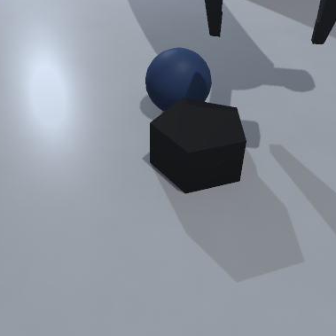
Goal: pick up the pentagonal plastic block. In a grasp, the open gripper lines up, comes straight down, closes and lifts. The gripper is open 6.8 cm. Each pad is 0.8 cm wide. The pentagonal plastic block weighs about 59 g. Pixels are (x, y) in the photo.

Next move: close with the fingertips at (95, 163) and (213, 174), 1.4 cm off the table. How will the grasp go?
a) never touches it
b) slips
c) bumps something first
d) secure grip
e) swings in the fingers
c
